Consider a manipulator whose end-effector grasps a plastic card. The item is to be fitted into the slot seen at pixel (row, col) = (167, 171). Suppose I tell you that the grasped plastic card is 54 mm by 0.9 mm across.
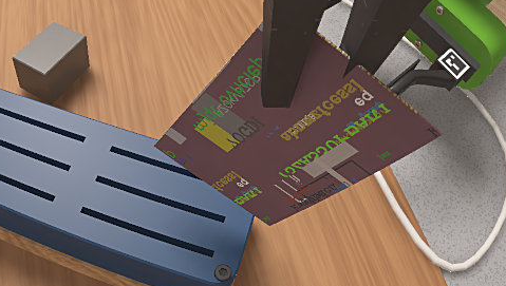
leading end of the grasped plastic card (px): (213, 186)
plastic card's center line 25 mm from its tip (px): (246, 163)
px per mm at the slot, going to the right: 2.4
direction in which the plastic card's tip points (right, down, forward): [-0.36, 0.49, 0.79]
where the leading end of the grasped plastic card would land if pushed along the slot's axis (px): (209, 207)
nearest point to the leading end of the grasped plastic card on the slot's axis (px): (172, 144)
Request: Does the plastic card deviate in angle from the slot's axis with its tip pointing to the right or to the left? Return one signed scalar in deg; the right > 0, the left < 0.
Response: -21
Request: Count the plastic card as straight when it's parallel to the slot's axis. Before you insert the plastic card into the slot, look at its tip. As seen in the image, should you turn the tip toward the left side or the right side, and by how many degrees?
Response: The right side, 21 degrees
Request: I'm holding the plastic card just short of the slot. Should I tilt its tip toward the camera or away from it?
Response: Toward the camera.
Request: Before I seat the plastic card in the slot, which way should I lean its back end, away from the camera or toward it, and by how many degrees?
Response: Away from the camera, by 4 degrees.
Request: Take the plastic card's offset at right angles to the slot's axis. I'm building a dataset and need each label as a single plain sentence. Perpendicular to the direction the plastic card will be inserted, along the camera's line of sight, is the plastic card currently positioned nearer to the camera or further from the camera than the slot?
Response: It is positioned nearer to the camera.
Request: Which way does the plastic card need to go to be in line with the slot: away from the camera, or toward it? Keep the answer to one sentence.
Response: It needs to go away from the camera.
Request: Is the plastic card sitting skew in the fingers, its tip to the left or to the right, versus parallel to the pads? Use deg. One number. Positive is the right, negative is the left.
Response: -21
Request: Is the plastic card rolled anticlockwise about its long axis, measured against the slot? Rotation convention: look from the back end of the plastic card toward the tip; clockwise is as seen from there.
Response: no
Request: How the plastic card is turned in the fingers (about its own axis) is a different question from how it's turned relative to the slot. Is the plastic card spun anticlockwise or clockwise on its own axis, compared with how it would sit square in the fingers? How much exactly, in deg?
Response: 31° clockwise
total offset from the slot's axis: 23.8 mm
